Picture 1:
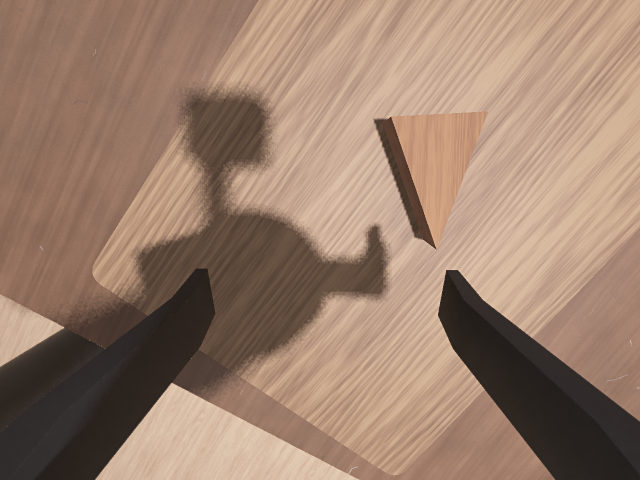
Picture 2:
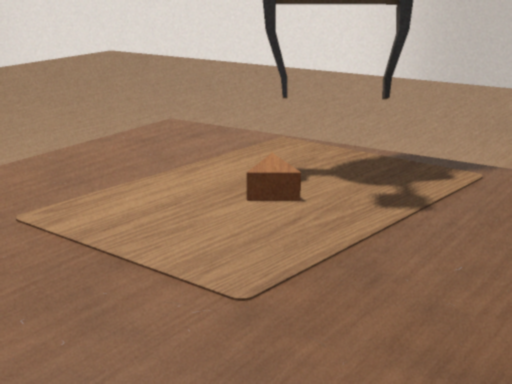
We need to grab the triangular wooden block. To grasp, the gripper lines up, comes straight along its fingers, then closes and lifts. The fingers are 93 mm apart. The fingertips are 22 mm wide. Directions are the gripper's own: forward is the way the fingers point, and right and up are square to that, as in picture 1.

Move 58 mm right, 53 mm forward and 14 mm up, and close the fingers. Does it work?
No
